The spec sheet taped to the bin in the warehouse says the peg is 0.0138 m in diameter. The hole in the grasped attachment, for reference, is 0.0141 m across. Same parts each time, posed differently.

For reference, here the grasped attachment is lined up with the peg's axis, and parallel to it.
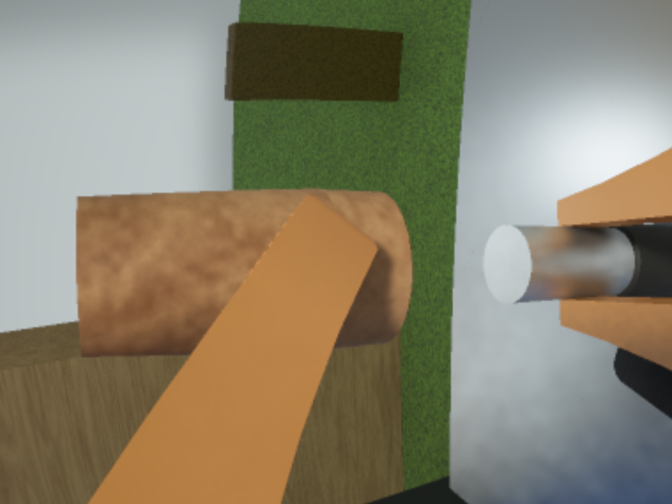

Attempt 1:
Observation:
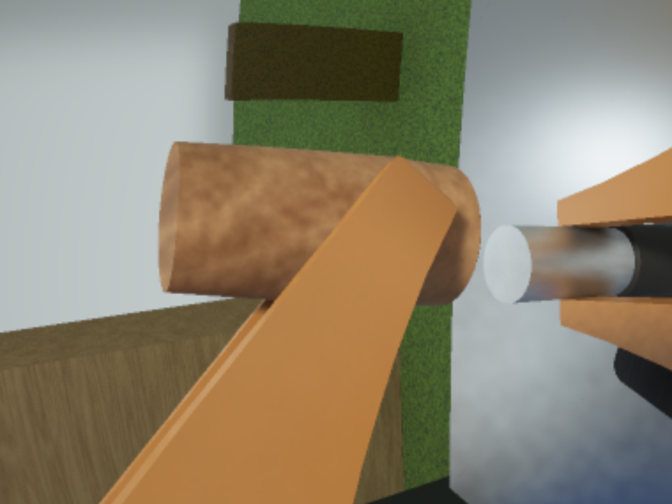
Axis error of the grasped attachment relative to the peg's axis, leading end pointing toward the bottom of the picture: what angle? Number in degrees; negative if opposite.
+3
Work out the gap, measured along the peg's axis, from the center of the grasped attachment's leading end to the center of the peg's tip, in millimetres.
12.2 mm

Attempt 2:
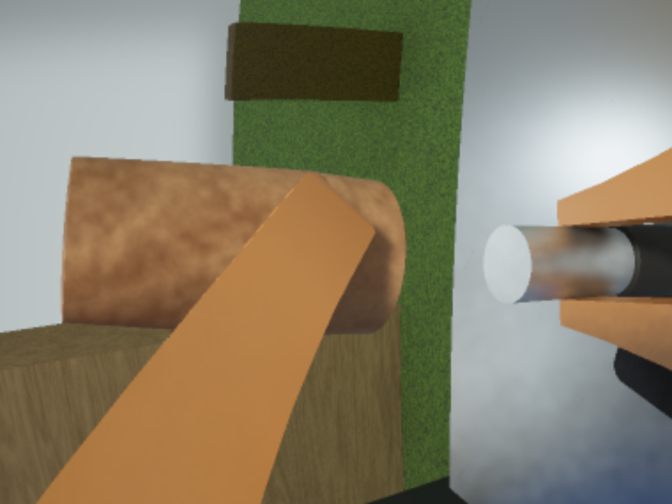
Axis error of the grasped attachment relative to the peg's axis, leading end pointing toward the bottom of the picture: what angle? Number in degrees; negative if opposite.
+4
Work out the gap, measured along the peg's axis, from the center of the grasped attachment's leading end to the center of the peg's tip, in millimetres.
26.8 mm

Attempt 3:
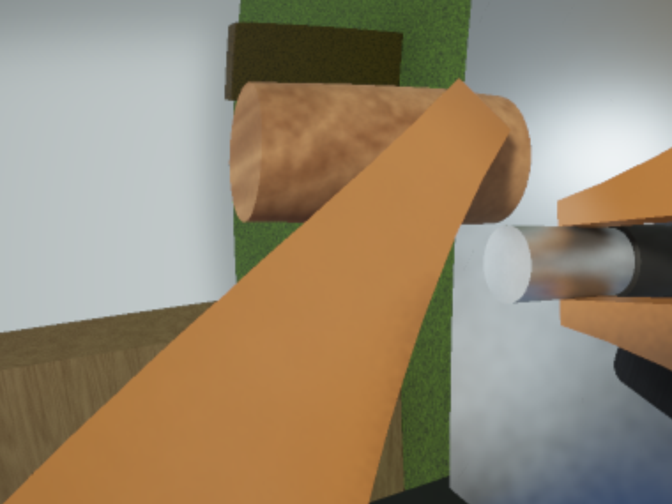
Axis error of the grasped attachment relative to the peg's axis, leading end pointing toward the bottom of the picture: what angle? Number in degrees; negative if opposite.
-2
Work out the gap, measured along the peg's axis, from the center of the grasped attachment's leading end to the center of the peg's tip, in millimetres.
0.6 mm

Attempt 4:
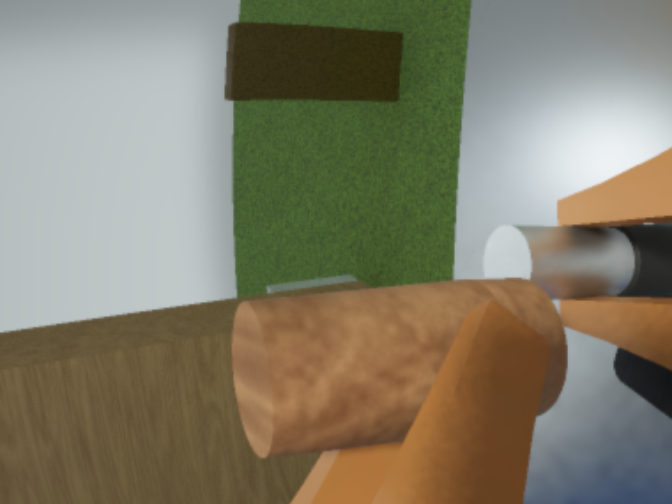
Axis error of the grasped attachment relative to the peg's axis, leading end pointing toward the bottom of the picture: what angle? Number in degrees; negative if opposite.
0
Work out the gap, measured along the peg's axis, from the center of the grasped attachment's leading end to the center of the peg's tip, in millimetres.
3.1 mm

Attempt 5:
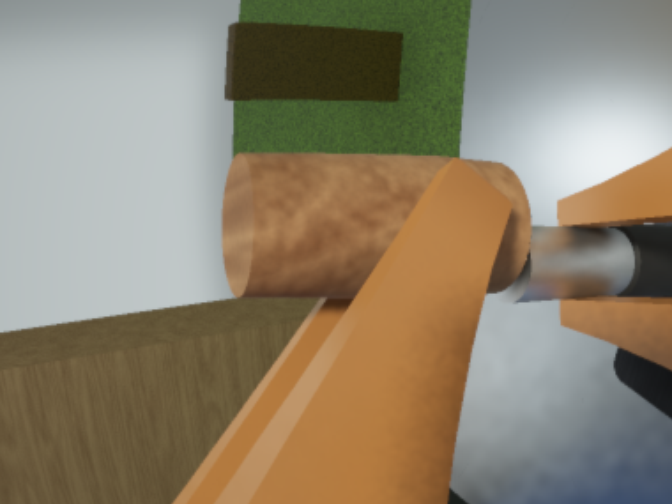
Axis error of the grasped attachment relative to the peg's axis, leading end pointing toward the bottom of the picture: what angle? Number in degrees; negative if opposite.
0
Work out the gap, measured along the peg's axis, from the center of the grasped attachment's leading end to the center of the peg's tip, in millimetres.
2.0 mm

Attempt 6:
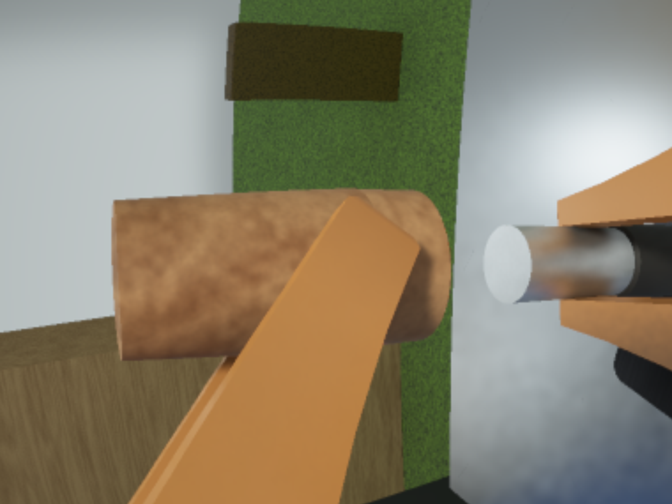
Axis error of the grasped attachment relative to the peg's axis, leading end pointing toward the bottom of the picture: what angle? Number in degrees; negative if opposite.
-1
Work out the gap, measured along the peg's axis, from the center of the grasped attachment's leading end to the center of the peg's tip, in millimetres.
19.8 mm

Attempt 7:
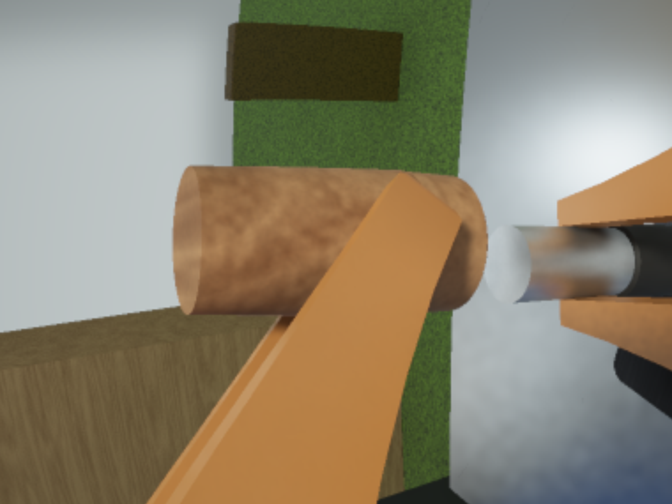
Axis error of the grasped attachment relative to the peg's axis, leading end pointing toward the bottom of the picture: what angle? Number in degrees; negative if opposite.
+1
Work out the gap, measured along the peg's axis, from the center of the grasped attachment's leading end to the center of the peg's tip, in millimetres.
9.5 mm
